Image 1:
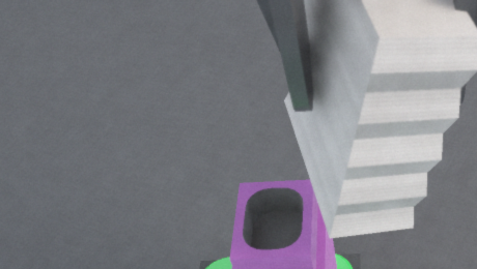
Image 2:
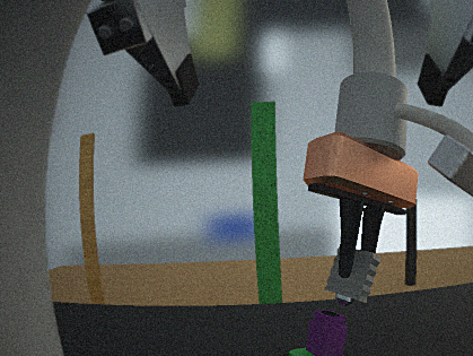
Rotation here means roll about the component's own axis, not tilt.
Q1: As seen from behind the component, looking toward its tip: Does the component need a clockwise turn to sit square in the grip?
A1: yes
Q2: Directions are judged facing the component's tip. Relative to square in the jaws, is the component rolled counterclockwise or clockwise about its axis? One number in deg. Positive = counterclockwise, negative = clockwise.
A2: -16
